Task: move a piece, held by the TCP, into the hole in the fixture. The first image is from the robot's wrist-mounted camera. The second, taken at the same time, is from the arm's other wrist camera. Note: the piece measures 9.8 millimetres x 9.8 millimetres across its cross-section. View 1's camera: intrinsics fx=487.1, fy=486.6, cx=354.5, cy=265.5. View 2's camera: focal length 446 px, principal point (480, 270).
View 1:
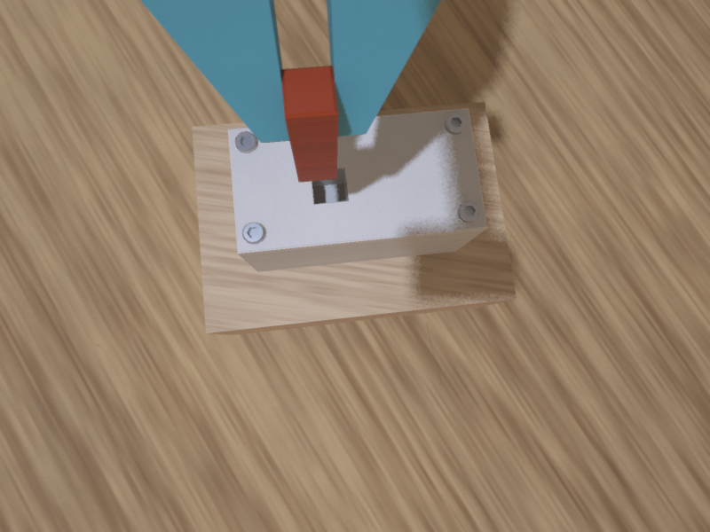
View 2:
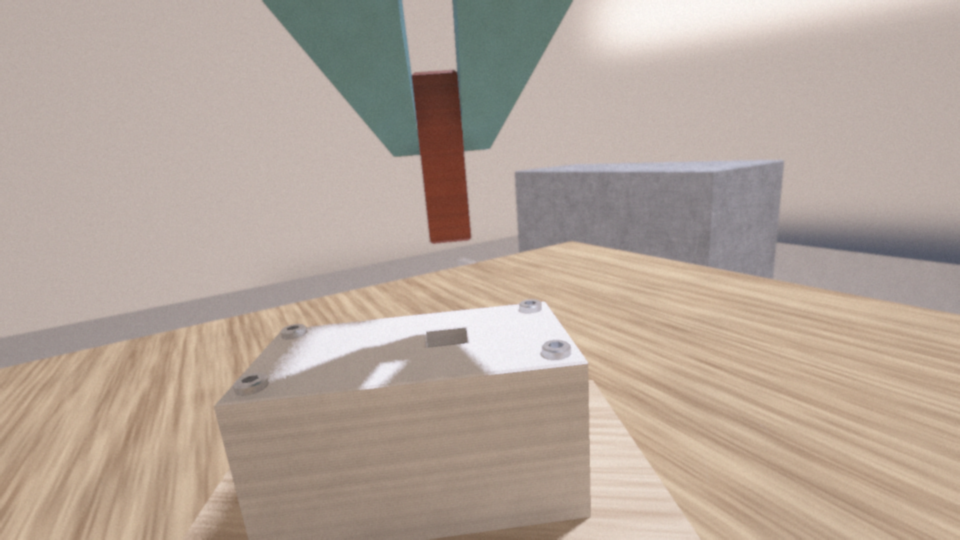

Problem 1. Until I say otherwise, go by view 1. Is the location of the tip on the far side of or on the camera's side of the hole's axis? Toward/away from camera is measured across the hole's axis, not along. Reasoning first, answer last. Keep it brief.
View 1: tip at (316, 163), hole at (329, 185)
View 2: tip at (450, 238), hole at (446, 336)
Let g be the gap along the axis, d the offset away from view 1's camera, and s the offset to the right in view 1
s ≈ -3.4 mm
In view 1 it looks 5.7 mm out along the axis: 0.31 g + 0.95 d + 0.03 s = 5.7
In view 2 it looks 23.4 mm out along the axis: 0.92 g - 0.39 d + 0.03 s = 23.4
Solving: g = 24.7 mm, d = -2.0 mm
So: Camera's side
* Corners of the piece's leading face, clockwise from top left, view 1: (298, 149), (330, 146), (334, 177), (301, 180)
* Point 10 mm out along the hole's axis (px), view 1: (329, 174)
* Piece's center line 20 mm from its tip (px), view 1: (313, 130)
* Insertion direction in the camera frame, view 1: [-0.04, 0.15, 0.99]
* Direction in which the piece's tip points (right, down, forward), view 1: [-0.04, 0.15, 0.99]
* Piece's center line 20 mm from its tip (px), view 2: (442, 155)
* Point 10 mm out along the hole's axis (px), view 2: (442, 299)
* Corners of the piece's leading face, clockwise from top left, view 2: (433, 237), (466, 234), (468, 240), (432, 244)
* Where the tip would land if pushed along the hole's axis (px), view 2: (459, 332)
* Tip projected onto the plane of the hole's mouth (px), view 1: (319, 192)
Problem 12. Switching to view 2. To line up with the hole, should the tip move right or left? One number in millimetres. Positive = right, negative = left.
-3.5
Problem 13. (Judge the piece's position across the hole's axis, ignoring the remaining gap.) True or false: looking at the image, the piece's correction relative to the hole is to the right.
False
